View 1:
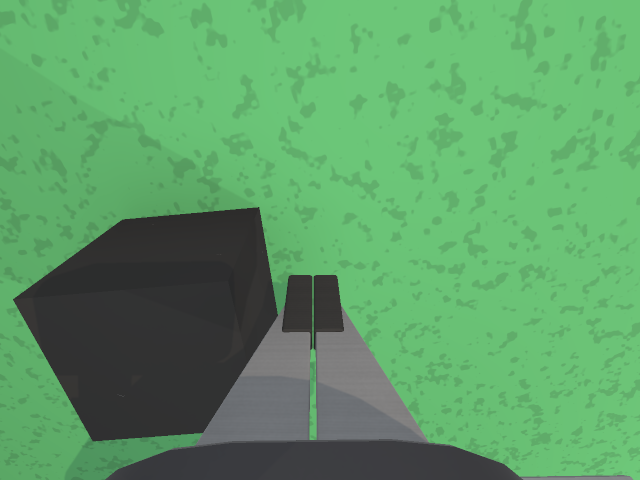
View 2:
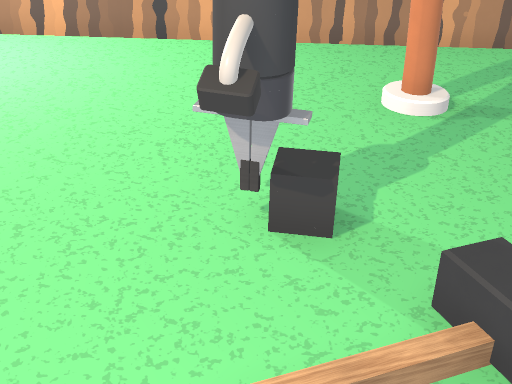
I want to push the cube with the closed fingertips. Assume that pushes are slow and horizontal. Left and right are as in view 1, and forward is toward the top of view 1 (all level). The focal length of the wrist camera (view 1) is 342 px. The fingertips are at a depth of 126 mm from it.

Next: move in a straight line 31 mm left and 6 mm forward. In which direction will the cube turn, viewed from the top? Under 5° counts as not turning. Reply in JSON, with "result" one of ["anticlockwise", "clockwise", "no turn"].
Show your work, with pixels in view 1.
The push goes from (313, 283) to (226, 270).
In view 1, it goes mostly left.
The center of mass is at (184, 312).
The push's line passes above the center of mass.
Pushing left, above the center of mass, turns it counterclockwise.
Answer: {"result": "anticlockwise"}

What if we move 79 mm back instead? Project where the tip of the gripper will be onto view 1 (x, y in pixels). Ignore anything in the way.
(314, 429)

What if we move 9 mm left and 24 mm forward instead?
(285, 223)
